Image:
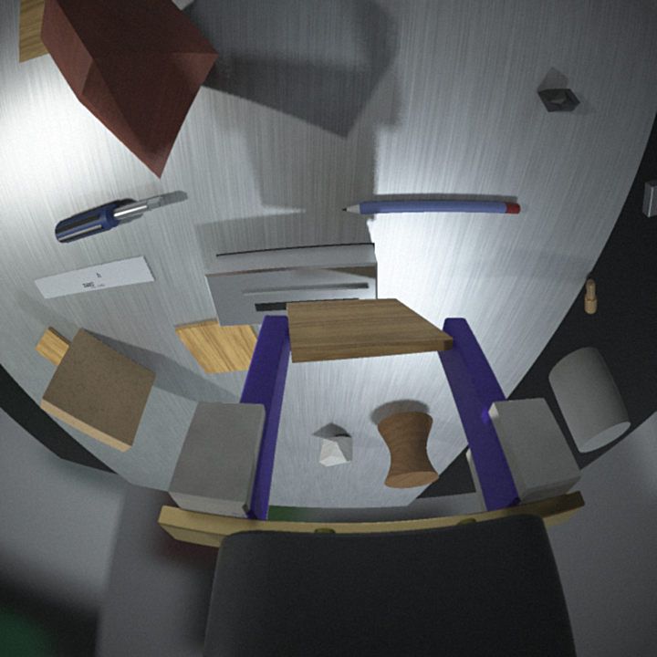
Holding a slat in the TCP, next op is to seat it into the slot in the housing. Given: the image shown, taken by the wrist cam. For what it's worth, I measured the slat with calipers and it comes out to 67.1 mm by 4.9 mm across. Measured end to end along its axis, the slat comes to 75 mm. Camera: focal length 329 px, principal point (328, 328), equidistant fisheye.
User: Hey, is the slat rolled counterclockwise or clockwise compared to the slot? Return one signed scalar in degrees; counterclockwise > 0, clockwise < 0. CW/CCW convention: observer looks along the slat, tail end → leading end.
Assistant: -4
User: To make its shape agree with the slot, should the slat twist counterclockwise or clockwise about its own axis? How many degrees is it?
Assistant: Counterclockwise, 4°
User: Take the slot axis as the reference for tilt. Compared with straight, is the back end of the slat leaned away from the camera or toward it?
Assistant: Toward the camera
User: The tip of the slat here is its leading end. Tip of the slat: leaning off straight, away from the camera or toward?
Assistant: Away
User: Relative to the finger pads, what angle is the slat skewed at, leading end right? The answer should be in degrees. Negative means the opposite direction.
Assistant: -9
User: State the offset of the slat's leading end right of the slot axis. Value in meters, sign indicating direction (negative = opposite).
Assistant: 0.023
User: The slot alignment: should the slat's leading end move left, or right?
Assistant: Left
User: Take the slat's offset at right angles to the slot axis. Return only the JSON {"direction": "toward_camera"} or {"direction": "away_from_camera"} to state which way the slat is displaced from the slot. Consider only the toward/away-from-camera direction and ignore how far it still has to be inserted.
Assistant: {"direction": "toward_camera"}
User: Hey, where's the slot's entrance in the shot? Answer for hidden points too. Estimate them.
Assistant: (306, 304)
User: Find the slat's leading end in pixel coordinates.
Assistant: (342, 303)
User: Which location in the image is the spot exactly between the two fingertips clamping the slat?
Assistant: (366, 333)
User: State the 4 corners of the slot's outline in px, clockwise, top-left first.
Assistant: (254, 303), (359, 297), (359, 306), (256, 311)
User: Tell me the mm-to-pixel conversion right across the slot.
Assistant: 1.5
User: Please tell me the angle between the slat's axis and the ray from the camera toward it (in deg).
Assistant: 18°
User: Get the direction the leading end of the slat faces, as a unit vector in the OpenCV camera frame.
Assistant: [-0.15, -0.32, 0.94]
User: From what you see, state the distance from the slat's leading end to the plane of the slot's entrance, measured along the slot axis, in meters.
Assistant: 0.012 m
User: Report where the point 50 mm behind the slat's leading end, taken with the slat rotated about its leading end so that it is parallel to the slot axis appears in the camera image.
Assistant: (343, 359)
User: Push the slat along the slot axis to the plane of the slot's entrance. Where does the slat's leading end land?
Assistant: (342, 293)
